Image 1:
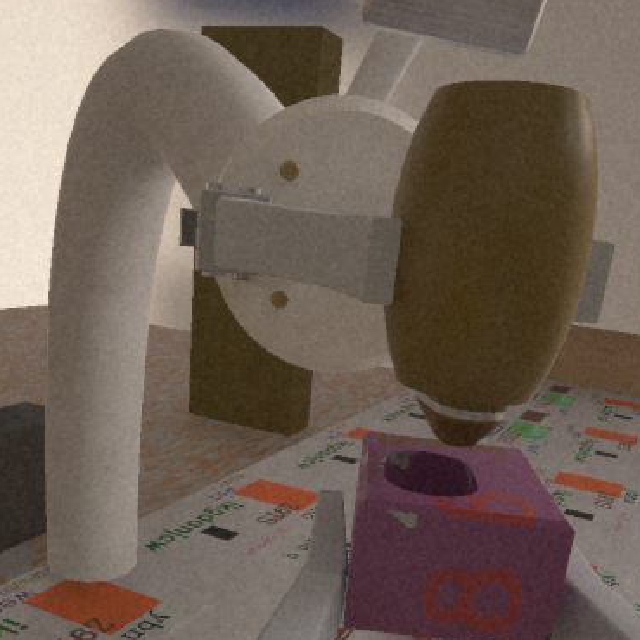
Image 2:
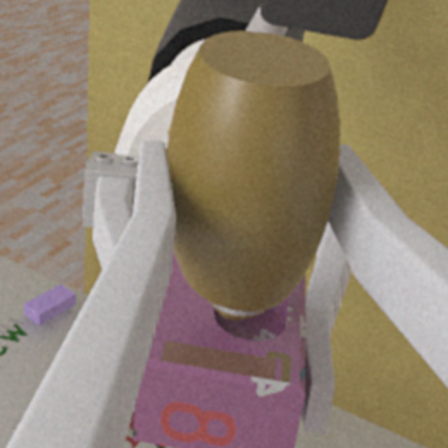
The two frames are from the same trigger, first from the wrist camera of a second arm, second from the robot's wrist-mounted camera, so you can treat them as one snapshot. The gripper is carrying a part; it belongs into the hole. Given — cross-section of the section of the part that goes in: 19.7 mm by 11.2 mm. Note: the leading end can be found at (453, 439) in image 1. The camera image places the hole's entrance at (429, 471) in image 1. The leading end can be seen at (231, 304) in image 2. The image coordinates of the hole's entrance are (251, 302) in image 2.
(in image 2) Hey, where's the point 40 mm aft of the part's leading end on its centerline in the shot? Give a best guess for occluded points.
(256, 107)
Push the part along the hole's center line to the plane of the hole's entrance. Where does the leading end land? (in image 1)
(449, 462)
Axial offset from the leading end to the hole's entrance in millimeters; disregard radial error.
3.8 mm
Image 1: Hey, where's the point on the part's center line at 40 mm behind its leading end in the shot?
(497, 167)
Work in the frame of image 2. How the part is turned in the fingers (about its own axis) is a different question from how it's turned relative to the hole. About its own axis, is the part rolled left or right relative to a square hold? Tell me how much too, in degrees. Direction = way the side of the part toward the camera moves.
0°
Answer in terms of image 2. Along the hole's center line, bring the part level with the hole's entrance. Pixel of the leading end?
(229, 321)
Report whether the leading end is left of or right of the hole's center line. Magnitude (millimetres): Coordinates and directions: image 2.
left, 3.7 mm
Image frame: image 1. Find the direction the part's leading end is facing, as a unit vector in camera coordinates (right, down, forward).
[-0.10, 0.93, 0.34]
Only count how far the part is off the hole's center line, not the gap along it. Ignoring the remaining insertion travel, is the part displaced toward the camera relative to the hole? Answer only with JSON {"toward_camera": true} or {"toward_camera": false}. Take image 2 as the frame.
{"toward_camera": true}
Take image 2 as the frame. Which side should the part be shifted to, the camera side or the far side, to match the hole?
The far side, 6.7 mm.
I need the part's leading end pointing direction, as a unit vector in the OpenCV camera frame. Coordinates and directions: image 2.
[-0.04, 0.89, 0.46]
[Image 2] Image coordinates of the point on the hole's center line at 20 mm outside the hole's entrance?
(264, 215)
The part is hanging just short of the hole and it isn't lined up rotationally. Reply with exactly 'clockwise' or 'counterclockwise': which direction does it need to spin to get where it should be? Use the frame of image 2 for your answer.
clockwise
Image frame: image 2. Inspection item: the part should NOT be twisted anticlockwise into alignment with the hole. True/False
True
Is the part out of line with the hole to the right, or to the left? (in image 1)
right
